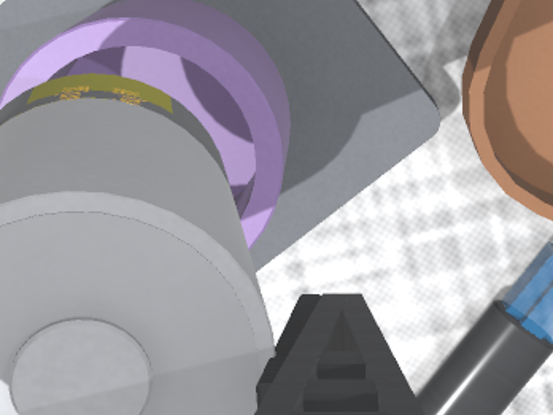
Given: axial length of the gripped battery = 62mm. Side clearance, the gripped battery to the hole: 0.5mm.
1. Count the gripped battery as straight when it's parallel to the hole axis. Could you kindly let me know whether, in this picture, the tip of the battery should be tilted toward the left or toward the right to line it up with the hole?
The tip should be tilted toward the right.
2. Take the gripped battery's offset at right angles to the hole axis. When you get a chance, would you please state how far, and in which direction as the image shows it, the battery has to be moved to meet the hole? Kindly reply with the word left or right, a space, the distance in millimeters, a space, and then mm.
right 2 mm
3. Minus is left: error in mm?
-2 mm
